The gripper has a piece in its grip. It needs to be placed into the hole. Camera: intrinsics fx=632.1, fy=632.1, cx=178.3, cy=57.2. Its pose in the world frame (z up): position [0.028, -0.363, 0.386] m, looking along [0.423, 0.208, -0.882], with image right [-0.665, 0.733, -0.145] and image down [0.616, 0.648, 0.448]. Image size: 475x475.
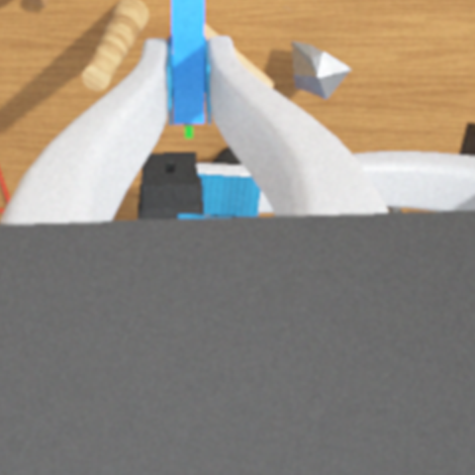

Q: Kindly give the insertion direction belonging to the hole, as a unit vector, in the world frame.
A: [0.70, 0.71, 0.09]
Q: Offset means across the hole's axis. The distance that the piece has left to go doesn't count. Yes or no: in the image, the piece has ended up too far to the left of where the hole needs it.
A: No
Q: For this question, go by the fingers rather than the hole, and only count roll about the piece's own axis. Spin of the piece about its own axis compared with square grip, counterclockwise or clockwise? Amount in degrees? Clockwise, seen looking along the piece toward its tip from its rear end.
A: Hard to tell from this view: probably between 32° clockwise and 27° counterclockwise. A closer look or another angle would help.
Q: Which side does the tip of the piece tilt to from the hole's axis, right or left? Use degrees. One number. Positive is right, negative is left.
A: -1
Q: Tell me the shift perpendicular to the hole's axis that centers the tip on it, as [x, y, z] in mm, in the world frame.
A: [4.2, -4.3, 0.9]
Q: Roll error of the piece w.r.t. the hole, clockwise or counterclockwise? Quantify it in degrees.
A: Can't tell exactly from this view: somewhere between 11° clockwise and 49° counterclockwise. A closer look or another angle would help.
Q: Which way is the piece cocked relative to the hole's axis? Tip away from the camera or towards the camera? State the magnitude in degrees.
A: away, 2°
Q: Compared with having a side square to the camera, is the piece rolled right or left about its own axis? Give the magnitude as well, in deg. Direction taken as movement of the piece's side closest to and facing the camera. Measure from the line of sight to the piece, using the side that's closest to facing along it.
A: Can't tell exactly from this view: somewhere between 13° left and 46° right. I'd look again from closer, or from another side.
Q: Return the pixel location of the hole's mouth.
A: [169, 167]
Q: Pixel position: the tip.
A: [188, 134]
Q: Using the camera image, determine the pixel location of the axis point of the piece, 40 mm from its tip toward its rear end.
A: [187, 8]
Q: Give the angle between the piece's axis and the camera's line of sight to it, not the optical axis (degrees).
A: 59°
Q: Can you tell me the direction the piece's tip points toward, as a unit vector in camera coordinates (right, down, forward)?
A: [0.01, 0.92, 0.40]
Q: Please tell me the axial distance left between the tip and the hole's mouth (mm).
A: 11.1 mm
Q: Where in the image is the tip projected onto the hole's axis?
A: [168, 135]
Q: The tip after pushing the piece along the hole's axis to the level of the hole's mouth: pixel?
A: [189, 167]
